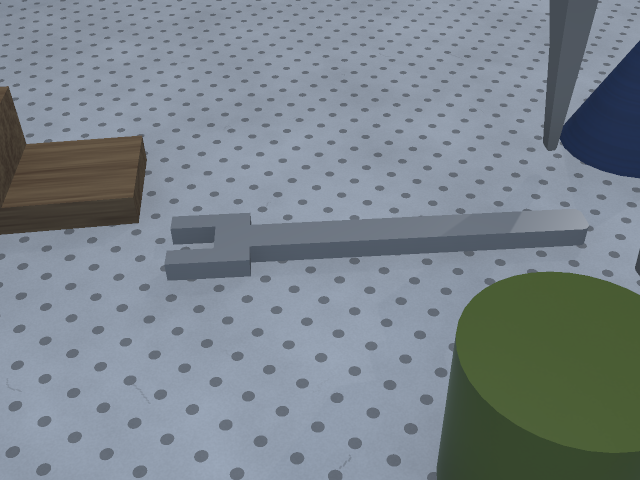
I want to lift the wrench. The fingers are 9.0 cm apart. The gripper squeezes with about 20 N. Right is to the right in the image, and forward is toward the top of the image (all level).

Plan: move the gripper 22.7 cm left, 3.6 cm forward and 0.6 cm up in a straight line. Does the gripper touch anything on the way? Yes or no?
No
